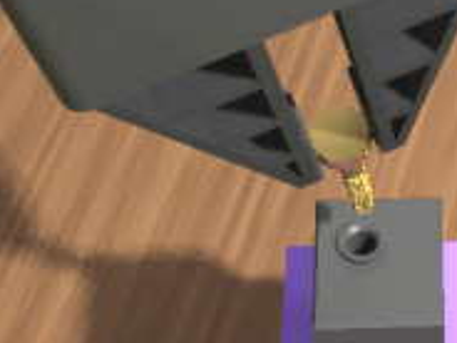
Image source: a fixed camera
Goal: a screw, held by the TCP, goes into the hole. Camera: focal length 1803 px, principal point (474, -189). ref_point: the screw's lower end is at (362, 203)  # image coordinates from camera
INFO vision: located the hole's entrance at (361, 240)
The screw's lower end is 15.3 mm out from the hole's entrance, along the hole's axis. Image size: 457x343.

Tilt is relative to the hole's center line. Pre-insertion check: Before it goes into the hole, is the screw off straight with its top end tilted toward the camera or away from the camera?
Its top end is tilted 15° toward the camera.
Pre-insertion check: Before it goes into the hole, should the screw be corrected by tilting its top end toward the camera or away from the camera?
Its top end should be tilted 15° away from the camera.
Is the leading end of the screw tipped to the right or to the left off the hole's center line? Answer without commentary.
right
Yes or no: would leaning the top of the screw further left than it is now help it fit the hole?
no
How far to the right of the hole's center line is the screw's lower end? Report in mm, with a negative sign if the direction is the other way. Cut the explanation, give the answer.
+1.0
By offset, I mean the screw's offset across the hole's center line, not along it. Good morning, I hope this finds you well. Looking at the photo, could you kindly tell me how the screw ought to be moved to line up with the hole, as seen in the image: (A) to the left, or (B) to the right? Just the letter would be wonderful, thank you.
A
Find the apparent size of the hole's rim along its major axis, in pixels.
29 px
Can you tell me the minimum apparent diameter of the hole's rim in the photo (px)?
24 px
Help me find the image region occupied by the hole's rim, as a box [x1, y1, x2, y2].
[347, 228, 375, 252]
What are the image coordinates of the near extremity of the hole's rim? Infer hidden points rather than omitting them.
(362, 252)
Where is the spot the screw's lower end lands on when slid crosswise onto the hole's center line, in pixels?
(359, 204)
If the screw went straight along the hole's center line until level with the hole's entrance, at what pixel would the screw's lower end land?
(365, 238)
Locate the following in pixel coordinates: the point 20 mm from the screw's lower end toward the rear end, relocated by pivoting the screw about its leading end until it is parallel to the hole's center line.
(359, 154)
